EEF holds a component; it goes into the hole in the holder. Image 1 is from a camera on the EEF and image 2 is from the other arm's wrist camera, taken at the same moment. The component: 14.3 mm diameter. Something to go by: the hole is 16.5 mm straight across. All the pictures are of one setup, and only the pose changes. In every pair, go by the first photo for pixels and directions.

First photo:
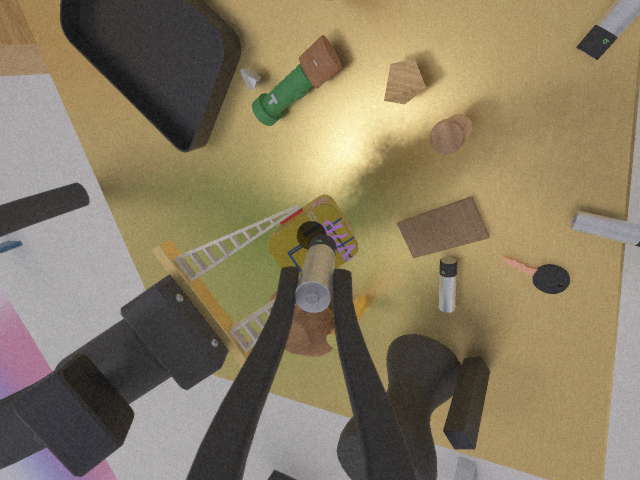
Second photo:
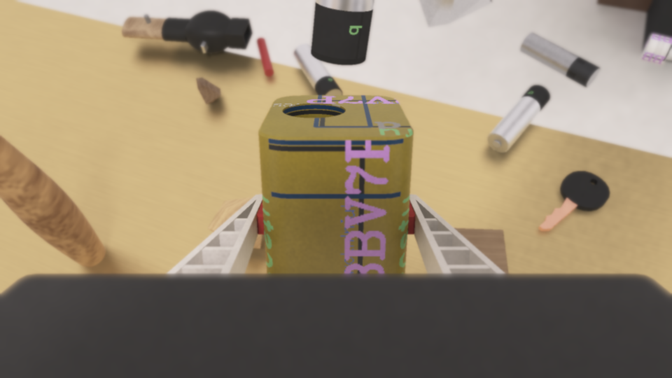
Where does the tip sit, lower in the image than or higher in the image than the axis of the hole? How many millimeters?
3 mm lower

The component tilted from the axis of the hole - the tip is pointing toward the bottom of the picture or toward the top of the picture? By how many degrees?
11 deg up
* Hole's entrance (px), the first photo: (311, 235)
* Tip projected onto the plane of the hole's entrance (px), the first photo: (323, 241)
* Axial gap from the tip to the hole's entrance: 13 mm

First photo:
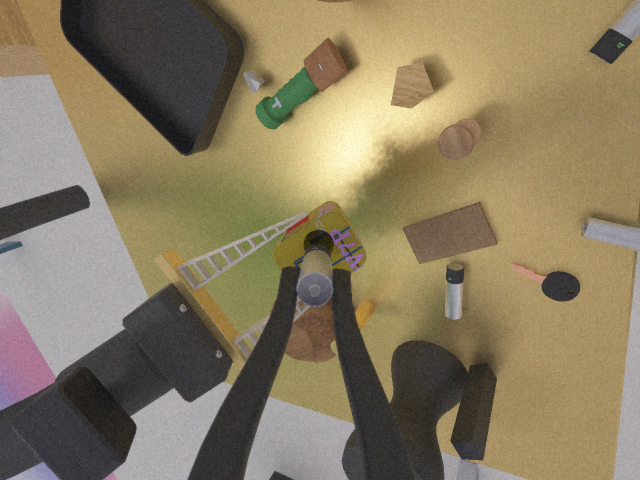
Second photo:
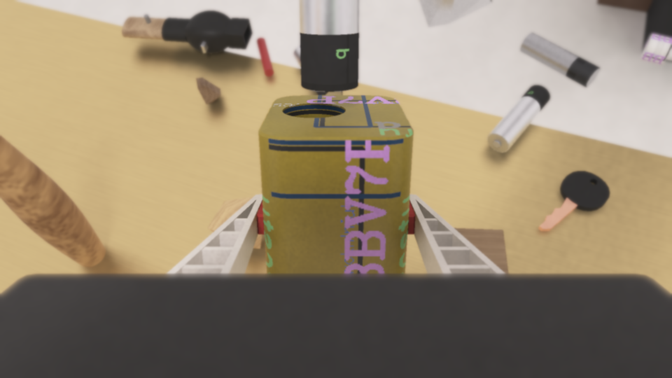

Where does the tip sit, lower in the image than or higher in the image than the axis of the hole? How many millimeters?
5 mm lower

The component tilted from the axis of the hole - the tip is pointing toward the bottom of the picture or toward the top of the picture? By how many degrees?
0 deg
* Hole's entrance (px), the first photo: (318, 244)
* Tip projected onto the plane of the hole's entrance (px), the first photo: (317, 254)
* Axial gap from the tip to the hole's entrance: 7 mm

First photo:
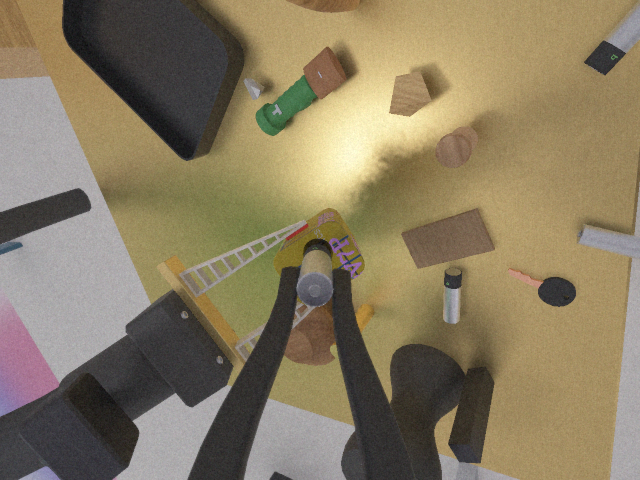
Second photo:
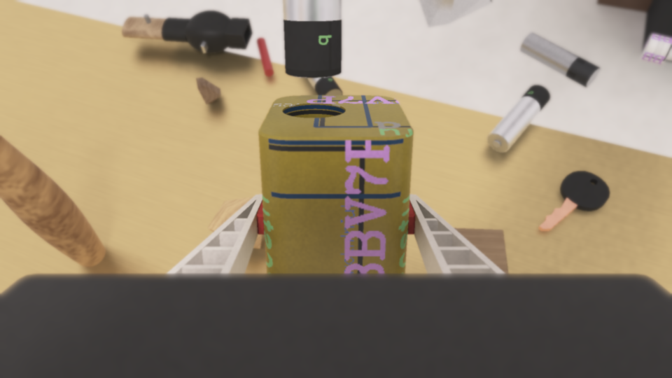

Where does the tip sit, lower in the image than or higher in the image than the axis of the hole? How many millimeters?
0 mm

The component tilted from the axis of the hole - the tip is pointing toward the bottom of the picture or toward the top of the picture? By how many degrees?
0 deg
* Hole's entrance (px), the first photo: (317, 253)
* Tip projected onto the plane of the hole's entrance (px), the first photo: (317, 253)
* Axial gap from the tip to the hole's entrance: 9 mm

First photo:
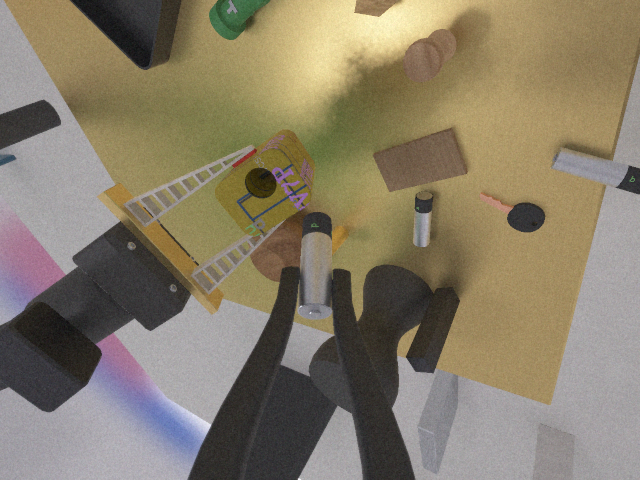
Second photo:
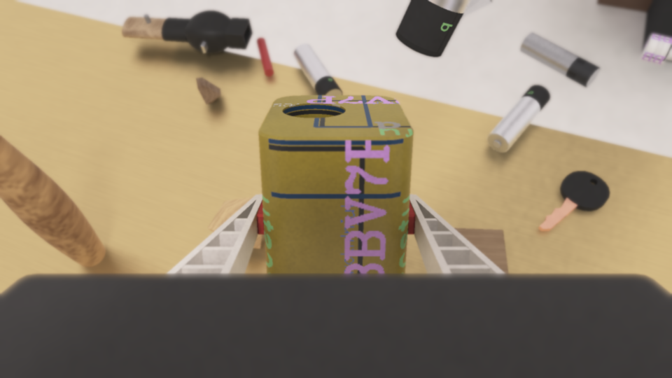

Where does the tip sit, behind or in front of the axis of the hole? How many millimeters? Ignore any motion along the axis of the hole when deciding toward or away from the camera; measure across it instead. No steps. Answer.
5 mm behind

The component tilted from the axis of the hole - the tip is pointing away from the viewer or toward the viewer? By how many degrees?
24 deg toward
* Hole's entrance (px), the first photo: (260, 183)
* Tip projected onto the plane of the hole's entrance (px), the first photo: (318, 210)
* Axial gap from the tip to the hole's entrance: 15 mm

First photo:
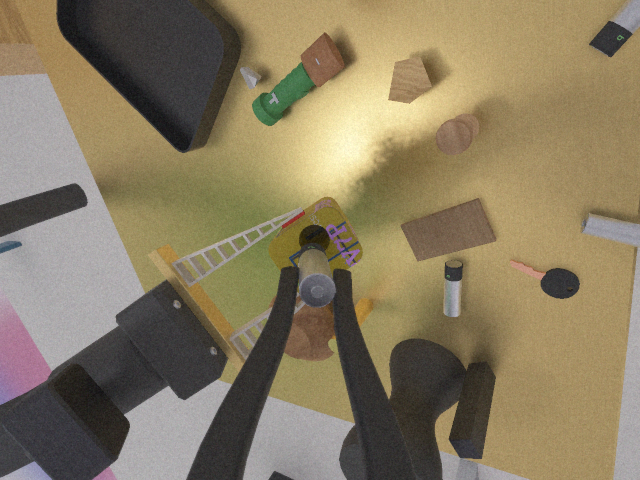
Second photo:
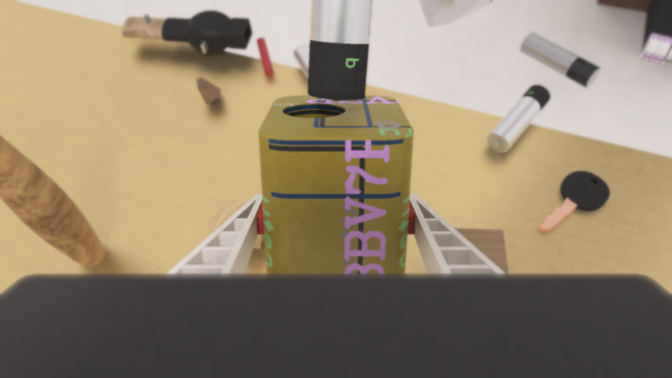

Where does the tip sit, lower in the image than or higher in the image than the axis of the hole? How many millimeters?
8 mm lower

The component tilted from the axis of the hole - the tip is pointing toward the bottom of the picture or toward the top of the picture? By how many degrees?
2 deg up
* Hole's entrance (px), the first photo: (314, 239)
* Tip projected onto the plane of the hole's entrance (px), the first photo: (312, 253)
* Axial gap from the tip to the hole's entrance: 5 mm

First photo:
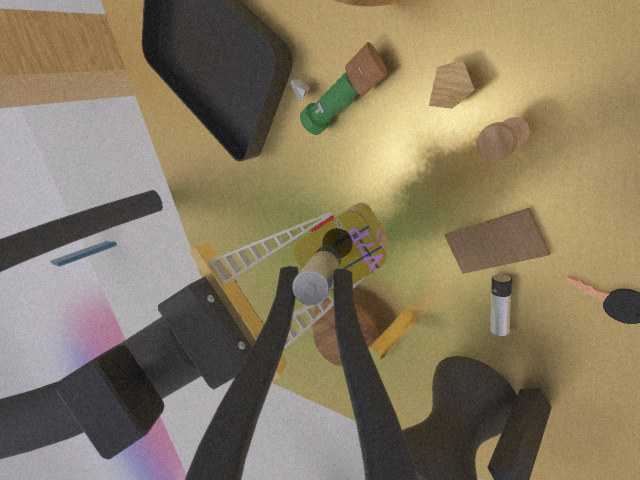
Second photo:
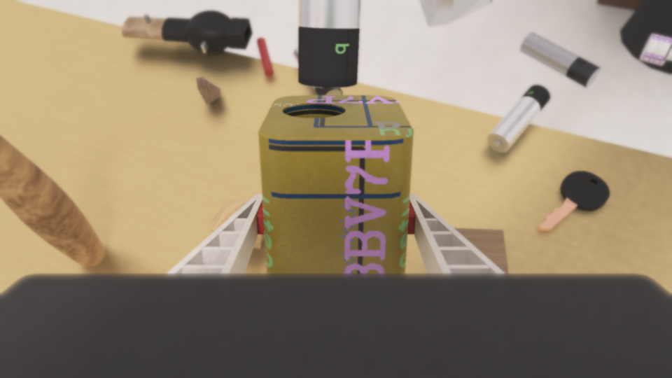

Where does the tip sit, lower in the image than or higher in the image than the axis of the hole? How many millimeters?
7 mm lower

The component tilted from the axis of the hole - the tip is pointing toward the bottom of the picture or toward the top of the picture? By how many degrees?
0 deg
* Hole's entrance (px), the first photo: (337, 243)
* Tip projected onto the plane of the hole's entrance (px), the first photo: (330, 255)
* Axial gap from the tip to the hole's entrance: 8 mm
